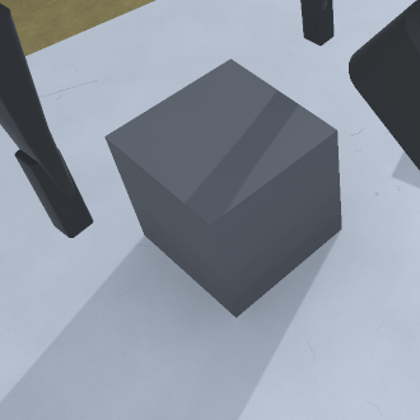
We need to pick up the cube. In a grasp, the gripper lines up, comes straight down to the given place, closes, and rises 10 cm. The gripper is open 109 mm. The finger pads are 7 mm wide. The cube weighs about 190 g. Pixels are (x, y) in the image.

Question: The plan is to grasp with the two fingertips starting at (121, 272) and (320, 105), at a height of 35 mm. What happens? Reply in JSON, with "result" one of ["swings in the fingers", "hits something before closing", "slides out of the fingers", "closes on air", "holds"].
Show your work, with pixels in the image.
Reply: Way in: clear.
The fingers overlap it by 25 mm from their tips.
Width at the pads: 59 mm
Once gripped, the pads press on it about 5° from head-on.
Weight: about 190 g
Center of mass: (233, 186), 1 mm horizontally from the middle of where it's gripped
The pads can hold that.
Answer: {"result": "holds"}
